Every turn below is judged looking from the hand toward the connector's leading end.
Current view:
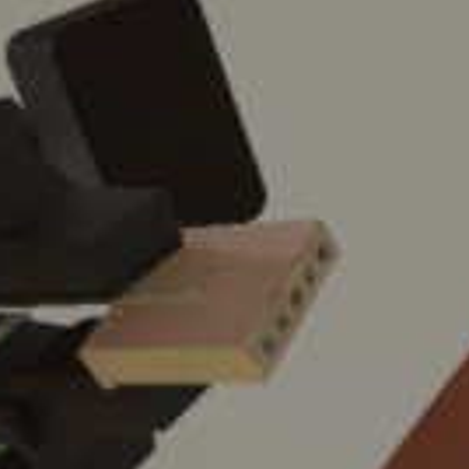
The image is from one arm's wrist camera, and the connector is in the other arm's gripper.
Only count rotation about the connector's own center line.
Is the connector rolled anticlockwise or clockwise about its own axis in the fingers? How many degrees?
Clockwise, 15.3 deg
